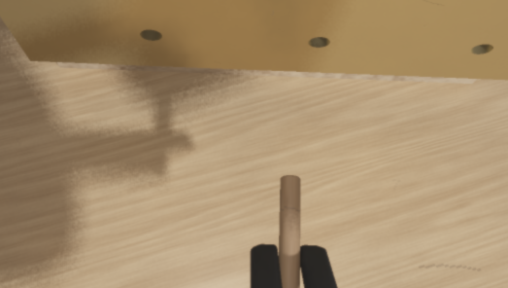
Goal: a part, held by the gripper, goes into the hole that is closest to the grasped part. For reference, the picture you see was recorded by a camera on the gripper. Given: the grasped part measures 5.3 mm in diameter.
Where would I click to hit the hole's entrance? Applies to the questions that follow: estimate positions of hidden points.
x=319, y=42
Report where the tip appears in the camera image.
x=290, y=177
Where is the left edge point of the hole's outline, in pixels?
x=308, y=42
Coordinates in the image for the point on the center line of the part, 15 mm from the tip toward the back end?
x=289, y=237
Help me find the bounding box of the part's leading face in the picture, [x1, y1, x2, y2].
[280, 174, 300, 180]
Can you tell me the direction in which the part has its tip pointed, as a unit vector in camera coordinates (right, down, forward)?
[0.04, -0.91, 0.42]
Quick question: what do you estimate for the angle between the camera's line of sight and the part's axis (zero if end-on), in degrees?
75
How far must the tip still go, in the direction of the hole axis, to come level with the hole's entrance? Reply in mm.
43.2 mm
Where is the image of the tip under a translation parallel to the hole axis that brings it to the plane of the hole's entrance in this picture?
x=288, y=31
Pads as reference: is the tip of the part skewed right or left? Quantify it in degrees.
2 degrees right
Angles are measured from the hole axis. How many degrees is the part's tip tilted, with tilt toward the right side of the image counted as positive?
2°
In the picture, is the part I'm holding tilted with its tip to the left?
No
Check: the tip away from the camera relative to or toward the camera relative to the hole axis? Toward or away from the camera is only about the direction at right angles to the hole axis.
Toward
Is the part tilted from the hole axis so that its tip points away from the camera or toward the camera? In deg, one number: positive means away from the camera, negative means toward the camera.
0
